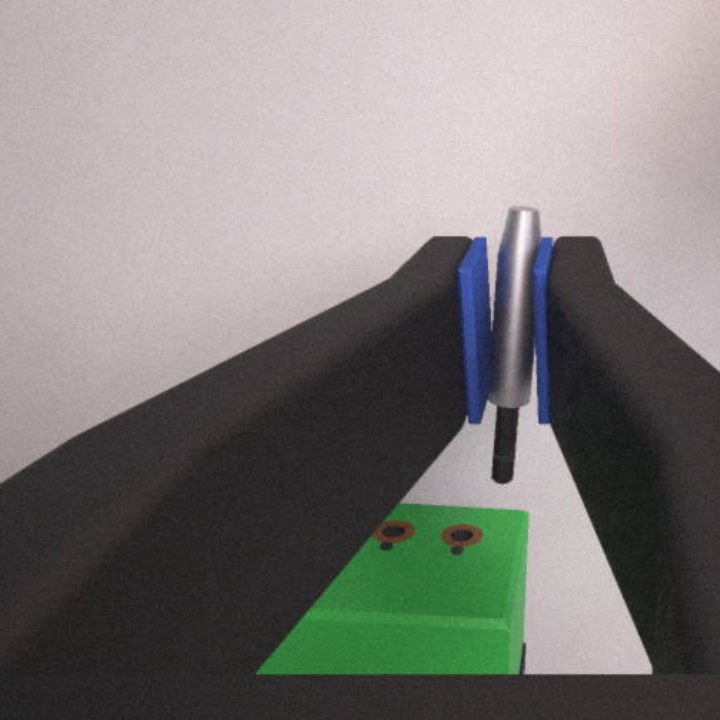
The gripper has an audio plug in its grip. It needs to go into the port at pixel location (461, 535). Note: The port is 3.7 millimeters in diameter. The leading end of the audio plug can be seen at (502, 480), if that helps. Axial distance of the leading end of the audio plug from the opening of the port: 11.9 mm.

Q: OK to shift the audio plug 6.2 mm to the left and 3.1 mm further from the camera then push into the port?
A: No. Tilt the audio plug's rear end 2 degrees to the left, pivoting on its tip. Then make that move, and push it straight in.
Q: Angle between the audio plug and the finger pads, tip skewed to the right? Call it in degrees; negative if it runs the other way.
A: -6
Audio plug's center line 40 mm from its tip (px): (522, 233)
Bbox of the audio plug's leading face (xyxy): [494, 476, 509, 484]
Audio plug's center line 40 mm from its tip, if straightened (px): (510, 232)
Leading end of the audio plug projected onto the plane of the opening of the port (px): (499, 545)
